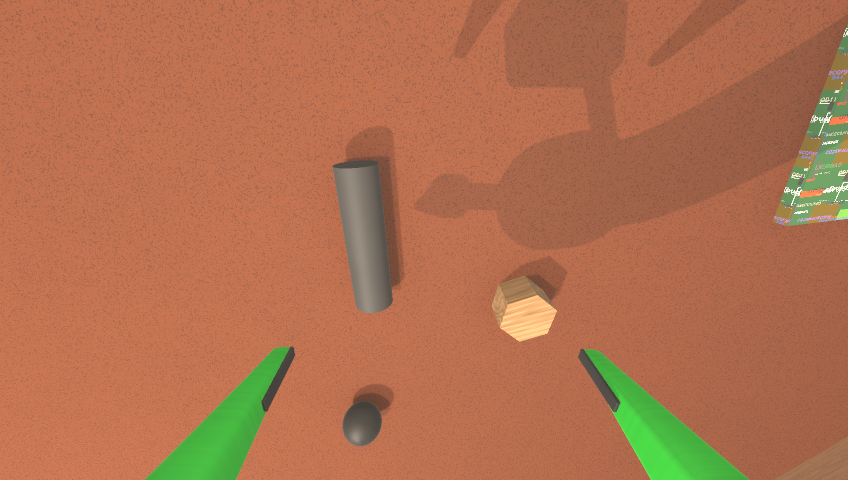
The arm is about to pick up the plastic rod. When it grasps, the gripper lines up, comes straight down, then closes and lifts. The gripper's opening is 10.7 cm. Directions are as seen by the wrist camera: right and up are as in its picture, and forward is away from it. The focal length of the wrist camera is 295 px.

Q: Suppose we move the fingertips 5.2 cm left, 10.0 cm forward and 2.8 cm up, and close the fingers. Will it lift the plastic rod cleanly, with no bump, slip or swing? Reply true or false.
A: false

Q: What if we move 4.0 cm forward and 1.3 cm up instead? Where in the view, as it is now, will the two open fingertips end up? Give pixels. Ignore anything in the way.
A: [329, 295] and [538, 298]

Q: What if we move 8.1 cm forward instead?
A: [349, 303] and [513, 305]

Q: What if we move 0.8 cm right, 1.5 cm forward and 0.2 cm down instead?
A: [328, 342] and [579, 344]

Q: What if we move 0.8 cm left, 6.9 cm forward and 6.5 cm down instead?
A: [330, 415] and [506, 415]
